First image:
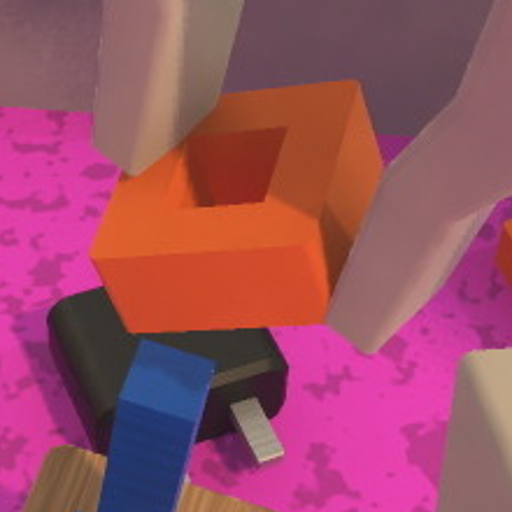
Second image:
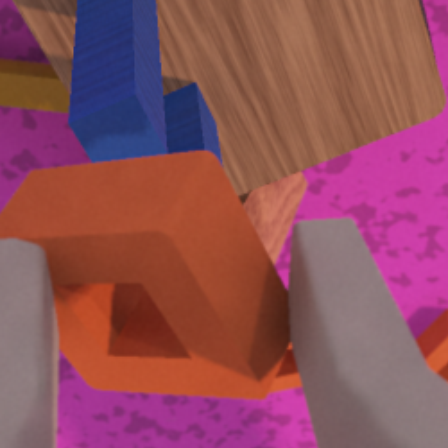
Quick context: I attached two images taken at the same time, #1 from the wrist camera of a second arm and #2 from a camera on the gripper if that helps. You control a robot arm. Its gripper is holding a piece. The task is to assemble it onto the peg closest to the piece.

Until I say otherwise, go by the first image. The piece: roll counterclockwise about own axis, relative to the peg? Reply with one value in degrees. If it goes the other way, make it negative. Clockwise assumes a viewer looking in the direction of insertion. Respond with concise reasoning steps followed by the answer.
Across its leading end, its midline runs from (154, 254) to (364, 240)
Matched to the peg, that would run from (154, 253) to (364, 242)
So it's rolled about 1° counterclockwise
So: 1
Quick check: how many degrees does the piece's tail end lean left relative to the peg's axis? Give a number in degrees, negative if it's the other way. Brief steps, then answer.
Leading end at (256, 247)
10 mm back along its center line: (232, 187)
If it were straight, that would be at (271, 193)
The difference has a component of 39.2 px left
At about 8.25 px/mm, that's 39.2 / 8.25 = 4.8 mm
Its tail end leans asin(4.8 / 10) = 29° that way, so its leading end points right
So: 29
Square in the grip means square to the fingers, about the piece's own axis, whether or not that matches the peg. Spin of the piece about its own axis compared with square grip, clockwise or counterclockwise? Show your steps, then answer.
Across its leading end, its midline runs from (154, 254) to (364, 240)
Square in the fingers, that would run from (178, 218) to (340, 279)
So it's rolled about 28° counterclockwise
So: counterclockwise
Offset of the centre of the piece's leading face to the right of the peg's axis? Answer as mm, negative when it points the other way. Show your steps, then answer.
Leading end at (256, 247), peg at (168, 379)
Gap along the axis ≈ 31.5 mm
Pushed straight on, it lands at (215, 392)
Its miss has a component of 49.3 px right
Scale that way ≈ 6.99 px/mm
Offset = 49.3 / 6.99 = 7.1 mm
So: 7.1
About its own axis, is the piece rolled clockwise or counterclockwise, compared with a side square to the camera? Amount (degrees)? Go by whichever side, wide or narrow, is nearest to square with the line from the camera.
clockwise, 28°
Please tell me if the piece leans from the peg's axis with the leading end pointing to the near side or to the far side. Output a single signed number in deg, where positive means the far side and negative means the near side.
-3
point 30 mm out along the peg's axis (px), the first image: (200, 240)
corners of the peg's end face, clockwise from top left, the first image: (141, 338), (216, 361), (195, 422), (118, 397)
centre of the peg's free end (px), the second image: (118, 138)
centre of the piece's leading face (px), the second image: (166, 245)
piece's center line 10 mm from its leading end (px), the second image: (134, 303)
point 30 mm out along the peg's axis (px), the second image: (119, 259)
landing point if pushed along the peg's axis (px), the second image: (158, 119)
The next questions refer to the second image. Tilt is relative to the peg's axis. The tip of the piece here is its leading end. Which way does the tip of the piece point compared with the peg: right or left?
Right
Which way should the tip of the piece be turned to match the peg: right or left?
Left
